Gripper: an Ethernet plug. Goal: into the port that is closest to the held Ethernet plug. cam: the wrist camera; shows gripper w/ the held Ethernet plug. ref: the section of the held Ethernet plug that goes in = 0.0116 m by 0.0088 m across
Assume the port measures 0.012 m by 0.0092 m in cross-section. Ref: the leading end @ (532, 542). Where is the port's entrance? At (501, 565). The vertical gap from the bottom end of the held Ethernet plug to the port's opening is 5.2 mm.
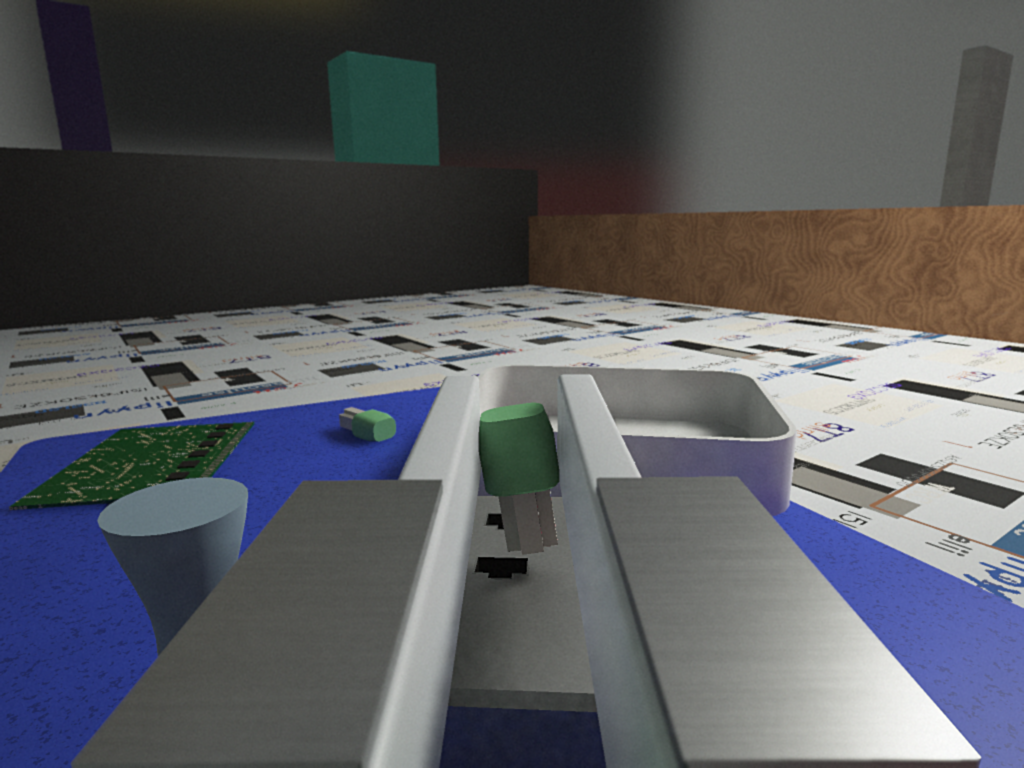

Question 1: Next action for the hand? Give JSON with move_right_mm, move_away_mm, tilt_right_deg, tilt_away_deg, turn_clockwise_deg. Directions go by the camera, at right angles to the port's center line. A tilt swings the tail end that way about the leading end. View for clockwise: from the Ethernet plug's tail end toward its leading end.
{"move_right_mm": -7.3, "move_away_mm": -1.2, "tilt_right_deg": 8, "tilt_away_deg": -1, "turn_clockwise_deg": 4}

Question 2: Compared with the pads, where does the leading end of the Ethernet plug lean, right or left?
Right
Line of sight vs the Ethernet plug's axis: 62 degrees
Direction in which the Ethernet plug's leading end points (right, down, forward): [0.15, 0.96, 0.24]
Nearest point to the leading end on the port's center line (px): (501, 545)
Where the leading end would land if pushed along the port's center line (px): (532, 562)
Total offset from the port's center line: 7 mm
